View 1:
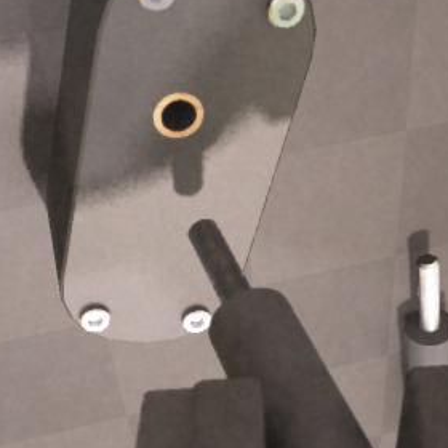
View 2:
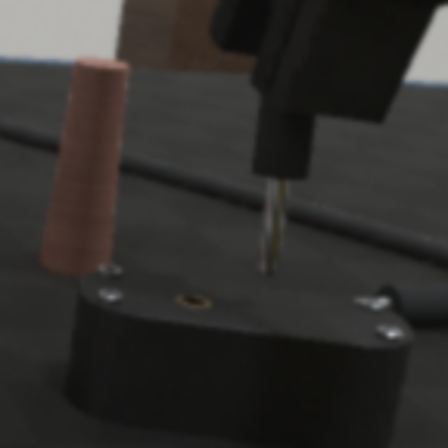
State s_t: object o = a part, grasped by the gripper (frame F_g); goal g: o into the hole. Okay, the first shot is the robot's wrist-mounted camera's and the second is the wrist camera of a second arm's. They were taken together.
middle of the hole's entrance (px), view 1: (178, 115)
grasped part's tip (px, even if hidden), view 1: (201, 229)
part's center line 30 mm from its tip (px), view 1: (288, 397)
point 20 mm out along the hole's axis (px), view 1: (216, 215)
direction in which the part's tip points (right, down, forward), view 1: [-0.33, -0.64, 0.69]
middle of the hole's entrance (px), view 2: (193, 301)
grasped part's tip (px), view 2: (267, 273)
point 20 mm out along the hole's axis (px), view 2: (211, 194)
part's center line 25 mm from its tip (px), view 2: (284, 136)
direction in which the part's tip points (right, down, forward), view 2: [-0.06, 0.97, 0.22]
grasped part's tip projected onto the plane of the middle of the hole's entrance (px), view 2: (261, 302)
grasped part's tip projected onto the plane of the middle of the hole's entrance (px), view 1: (192, 202)

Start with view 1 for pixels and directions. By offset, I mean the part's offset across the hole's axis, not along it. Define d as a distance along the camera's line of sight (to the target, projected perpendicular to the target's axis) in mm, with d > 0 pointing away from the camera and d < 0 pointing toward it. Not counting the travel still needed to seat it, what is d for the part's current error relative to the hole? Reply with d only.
13.2

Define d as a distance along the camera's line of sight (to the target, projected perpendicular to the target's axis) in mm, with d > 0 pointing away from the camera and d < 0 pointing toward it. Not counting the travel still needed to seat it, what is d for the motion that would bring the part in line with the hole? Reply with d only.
-13.2

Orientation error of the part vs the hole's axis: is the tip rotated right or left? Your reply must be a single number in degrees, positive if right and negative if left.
-5

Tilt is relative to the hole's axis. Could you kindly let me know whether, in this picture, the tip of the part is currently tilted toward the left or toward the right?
The tip is tilted toward the left.

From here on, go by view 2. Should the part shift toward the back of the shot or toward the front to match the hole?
Toward the front

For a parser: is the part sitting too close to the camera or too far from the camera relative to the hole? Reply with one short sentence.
It is too far from the camera.
